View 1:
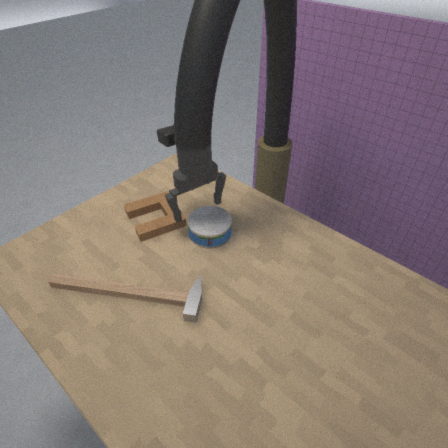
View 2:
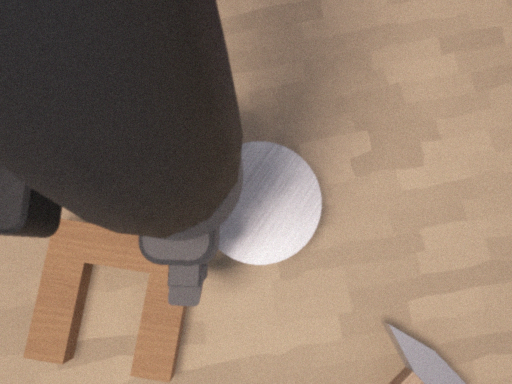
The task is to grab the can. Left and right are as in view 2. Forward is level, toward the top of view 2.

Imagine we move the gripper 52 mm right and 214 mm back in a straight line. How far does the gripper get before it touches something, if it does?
About 12 mm
